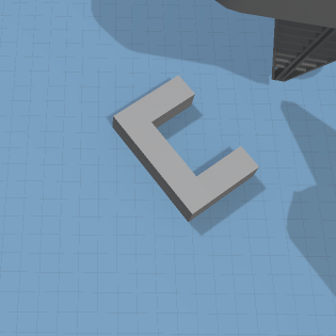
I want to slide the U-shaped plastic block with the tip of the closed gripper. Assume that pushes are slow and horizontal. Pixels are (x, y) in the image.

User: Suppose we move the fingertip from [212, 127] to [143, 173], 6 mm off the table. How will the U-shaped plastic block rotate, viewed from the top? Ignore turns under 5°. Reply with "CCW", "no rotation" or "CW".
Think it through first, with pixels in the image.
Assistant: In the image, it goes mostly left.
The center of mass is at [176, 150].
The push's line passes through the center of mass.
Pushing left, through the center of mass, slides it with almost no turn.
Answer: no rotation
